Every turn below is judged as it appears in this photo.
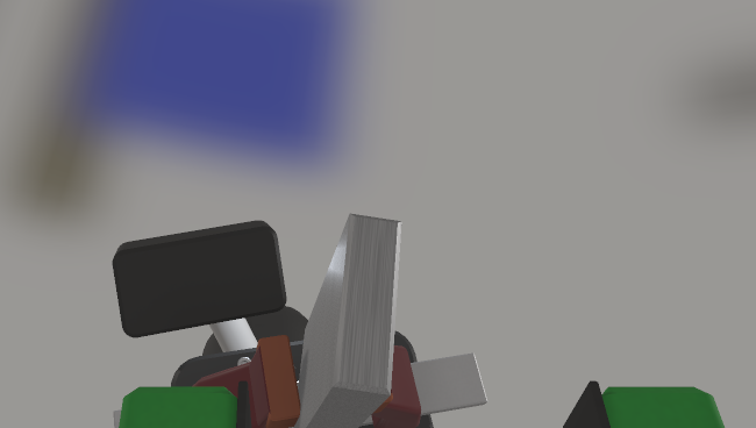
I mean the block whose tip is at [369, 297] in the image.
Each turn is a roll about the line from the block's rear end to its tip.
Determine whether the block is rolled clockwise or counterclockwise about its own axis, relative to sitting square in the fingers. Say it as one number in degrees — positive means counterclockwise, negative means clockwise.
-17
